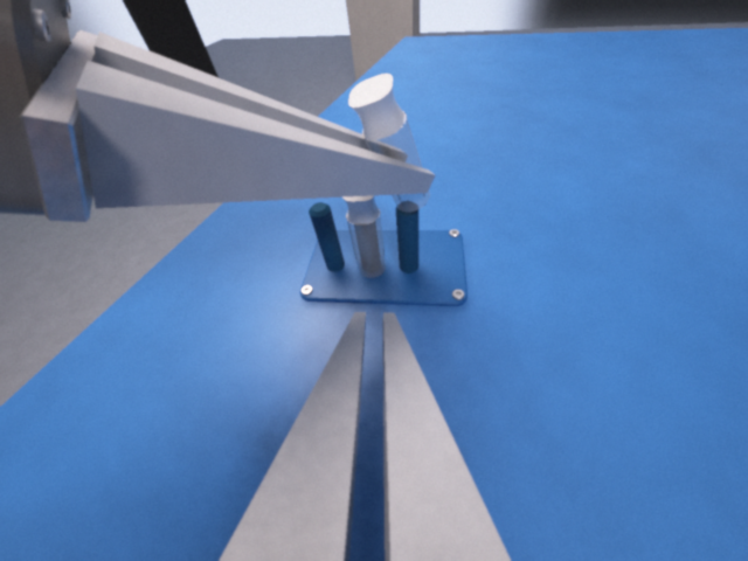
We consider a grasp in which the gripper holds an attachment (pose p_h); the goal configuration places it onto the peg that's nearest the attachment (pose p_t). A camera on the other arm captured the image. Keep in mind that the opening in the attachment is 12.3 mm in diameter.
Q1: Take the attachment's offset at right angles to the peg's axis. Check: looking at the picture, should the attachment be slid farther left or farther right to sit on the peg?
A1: Farther left
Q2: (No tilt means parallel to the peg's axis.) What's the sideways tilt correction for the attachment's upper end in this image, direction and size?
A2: Right, 15°
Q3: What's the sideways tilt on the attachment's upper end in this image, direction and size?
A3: Left, 15°
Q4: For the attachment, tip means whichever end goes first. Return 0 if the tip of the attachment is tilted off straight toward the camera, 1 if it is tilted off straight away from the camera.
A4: 1
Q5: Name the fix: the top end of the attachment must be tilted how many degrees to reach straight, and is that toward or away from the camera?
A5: 10 degrees away from the camera
